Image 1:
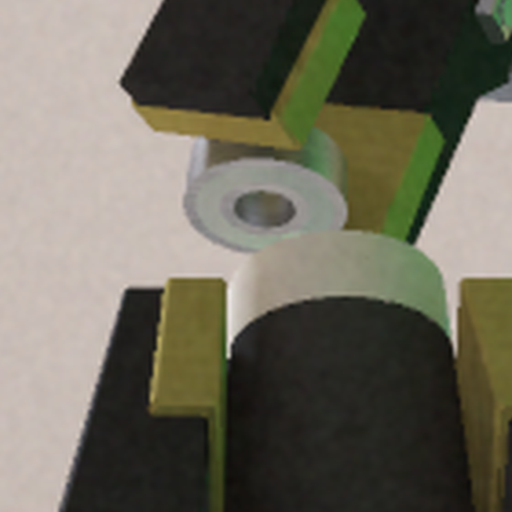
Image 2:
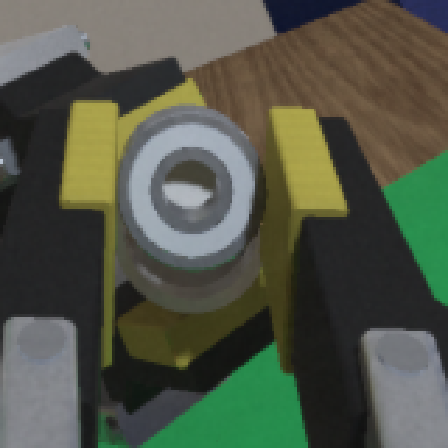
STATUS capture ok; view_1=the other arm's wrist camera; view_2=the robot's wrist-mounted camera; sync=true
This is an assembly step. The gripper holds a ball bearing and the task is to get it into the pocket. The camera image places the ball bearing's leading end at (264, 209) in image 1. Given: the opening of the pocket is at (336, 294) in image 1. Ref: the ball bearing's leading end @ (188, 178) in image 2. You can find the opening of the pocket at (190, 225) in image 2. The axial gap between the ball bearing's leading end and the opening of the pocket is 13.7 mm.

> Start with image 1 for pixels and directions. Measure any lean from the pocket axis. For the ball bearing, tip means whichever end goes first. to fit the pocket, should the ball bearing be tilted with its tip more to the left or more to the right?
right

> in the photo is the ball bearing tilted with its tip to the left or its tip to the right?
left

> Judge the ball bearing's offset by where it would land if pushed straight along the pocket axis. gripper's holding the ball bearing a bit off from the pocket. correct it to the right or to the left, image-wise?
to the right

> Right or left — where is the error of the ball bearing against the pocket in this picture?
Left

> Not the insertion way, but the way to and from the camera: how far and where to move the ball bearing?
2.7 mm closer to the camera

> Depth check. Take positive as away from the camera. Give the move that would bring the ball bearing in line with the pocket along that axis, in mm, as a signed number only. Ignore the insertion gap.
-2.7
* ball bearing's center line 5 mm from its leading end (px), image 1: (267, 176)
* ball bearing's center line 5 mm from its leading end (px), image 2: (190, 187)
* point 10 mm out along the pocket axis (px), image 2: (193, 239)
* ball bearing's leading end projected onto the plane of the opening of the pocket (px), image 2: (184, 165)
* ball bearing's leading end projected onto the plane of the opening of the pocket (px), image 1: (265, 309)

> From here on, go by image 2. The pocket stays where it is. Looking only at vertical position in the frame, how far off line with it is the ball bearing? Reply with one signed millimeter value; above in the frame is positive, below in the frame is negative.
+8.6 mm

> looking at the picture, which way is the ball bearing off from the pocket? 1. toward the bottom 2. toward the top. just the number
2
